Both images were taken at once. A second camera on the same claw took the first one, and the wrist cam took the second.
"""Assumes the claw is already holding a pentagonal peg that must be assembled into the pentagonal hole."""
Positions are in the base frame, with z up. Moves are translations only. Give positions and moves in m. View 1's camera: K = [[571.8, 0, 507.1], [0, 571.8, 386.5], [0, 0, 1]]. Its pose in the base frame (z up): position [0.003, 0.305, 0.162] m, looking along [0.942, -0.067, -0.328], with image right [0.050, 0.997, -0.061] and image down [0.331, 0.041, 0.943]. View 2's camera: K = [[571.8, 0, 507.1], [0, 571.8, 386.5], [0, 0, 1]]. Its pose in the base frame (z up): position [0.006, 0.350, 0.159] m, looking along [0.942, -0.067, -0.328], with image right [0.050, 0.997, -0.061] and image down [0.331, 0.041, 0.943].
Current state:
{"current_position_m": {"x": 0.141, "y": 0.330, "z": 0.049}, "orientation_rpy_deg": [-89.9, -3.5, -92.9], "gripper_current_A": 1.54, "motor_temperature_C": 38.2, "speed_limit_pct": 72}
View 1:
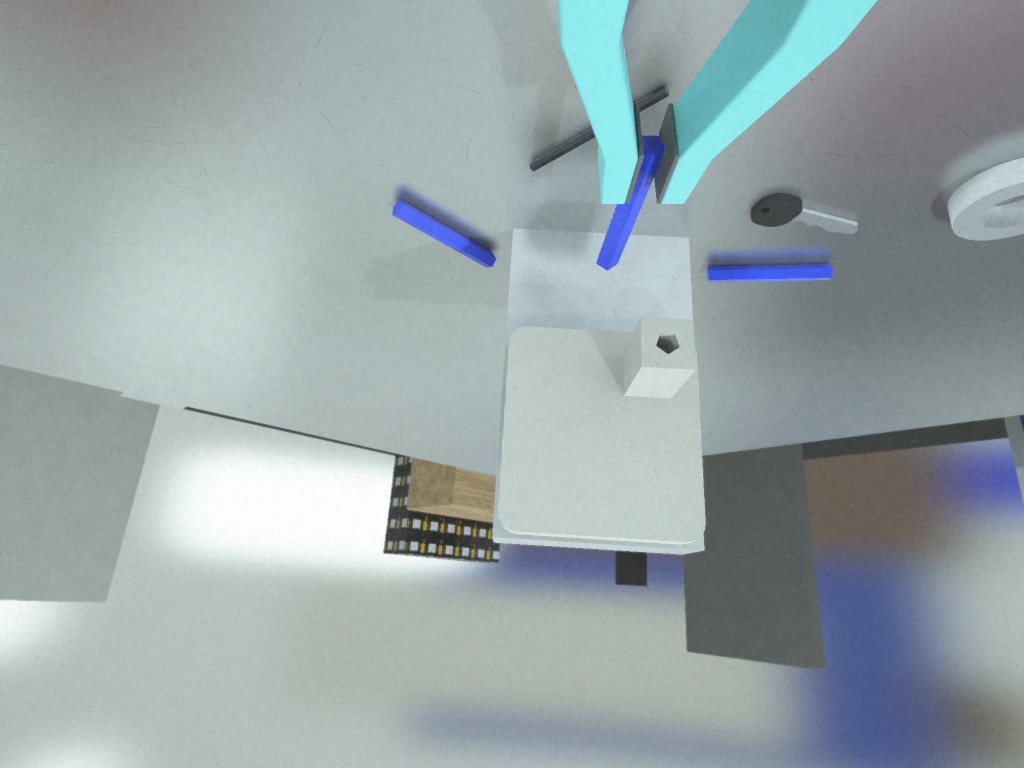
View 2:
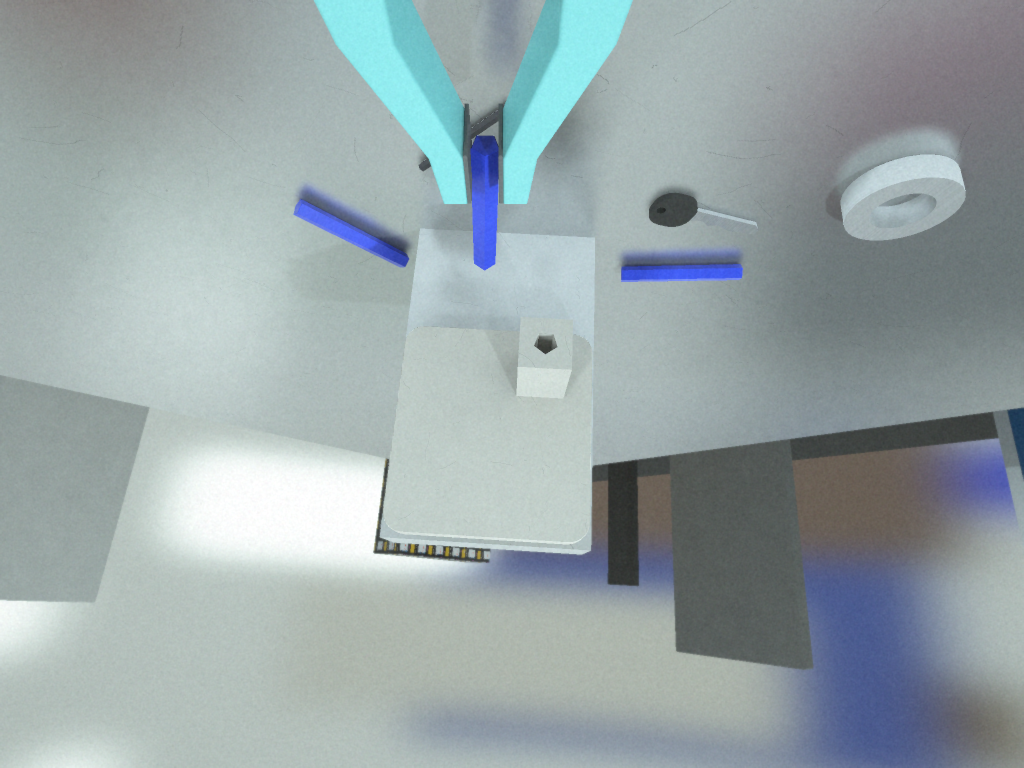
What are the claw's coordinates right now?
{"x": 0.141, "y": 0.330, "z": 0.049}
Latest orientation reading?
[-89.9, -3.5, -92.9]
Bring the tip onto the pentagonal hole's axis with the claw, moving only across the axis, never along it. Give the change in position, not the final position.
{"x": 0.001, "y": 0.024, "z": 0.027}
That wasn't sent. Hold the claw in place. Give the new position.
{"x": 0.141, "y": 0.330, "z": 0.049}
